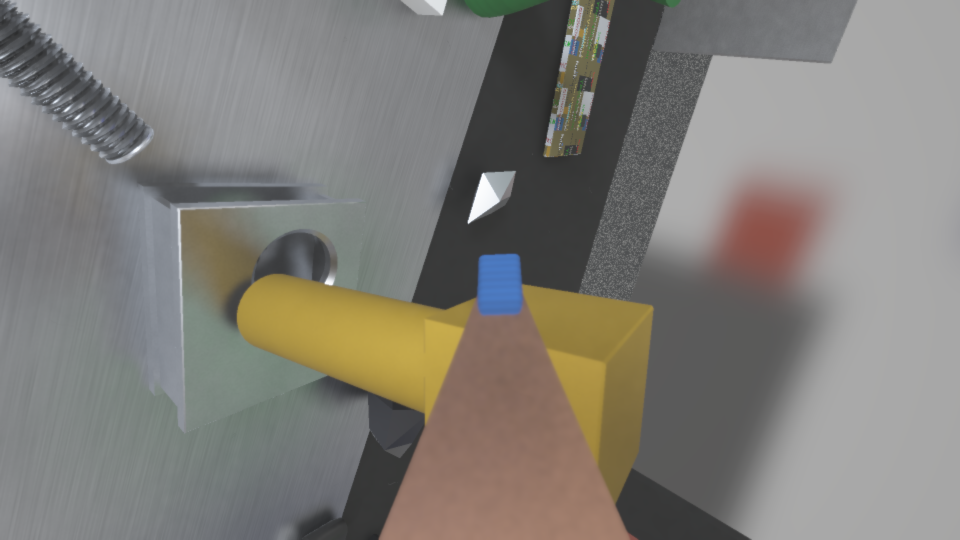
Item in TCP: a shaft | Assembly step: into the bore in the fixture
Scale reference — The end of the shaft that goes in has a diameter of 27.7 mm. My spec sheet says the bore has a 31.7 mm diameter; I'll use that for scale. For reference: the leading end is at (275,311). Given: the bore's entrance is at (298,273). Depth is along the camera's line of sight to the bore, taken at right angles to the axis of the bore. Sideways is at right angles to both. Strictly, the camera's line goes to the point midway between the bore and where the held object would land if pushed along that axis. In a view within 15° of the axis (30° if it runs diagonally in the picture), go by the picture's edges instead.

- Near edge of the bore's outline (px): (268,251)
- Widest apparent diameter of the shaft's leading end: 79 px
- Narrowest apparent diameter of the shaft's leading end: 66 px
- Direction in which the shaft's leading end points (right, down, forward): [-0.84, -0.12, 0.53]
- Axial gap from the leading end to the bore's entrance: 4.4 mm
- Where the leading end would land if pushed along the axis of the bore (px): (268,306)
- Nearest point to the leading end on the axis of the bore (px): (304,277)
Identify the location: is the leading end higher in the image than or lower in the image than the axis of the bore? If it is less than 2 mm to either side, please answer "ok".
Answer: Lower
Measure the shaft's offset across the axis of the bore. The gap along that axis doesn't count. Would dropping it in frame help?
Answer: No
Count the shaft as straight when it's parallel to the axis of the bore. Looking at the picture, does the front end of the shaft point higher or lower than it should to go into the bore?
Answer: lower
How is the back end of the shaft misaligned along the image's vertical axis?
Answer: Tilted up
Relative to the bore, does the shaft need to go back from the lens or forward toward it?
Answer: Back from the lens, 1.0 mm.
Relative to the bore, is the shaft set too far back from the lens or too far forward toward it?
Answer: Too far forward toward the lens, 1.0 mm.
